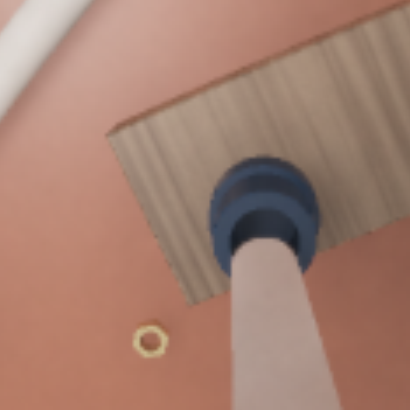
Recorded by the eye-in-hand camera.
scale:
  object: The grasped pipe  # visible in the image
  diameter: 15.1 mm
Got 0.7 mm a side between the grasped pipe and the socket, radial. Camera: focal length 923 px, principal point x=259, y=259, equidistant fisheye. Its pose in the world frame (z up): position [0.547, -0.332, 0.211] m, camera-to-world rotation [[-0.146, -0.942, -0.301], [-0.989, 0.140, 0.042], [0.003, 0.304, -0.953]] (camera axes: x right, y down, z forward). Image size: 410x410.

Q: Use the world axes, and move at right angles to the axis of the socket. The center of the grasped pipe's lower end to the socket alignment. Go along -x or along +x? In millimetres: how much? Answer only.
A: +x, 3 mm
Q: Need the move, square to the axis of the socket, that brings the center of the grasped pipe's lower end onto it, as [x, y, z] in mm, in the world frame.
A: [3.3, -0.6, 0.0]
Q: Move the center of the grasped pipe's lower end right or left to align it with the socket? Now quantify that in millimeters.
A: 0 mm
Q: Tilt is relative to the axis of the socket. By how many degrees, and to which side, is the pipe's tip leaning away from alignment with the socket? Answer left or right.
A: 2 degrees, left
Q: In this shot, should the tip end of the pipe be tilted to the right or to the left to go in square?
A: It should be tilted to the right.
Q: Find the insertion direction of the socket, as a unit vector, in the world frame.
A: [0.00, 0.00, -1.00]
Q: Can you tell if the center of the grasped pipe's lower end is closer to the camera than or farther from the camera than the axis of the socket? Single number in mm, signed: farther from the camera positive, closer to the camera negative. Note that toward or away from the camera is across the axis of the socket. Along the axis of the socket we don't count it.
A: 3
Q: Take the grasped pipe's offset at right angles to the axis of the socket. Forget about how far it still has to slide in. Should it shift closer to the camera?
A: Yes
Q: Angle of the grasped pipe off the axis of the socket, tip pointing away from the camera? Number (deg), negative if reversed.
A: 3
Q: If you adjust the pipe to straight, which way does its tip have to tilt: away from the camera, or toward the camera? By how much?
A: Toward the camera, 3 degrees
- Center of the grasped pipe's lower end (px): x=264, y=270
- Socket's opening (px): x=264, y=242
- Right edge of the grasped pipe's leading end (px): x=298, y=269
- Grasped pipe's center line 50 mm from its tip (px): x=276, y=346
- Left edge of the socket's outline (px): x=229, y=243
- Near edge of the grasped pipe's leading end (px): x=263, y=237
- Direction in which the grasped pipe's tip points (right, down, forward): [-0.03, -0.24, 0.97]
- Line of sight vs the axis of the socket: 17°
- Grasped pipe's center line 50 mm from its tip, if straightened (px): x=266, y=362
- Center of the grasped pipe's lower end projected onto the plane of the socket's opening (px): x=264, y=255
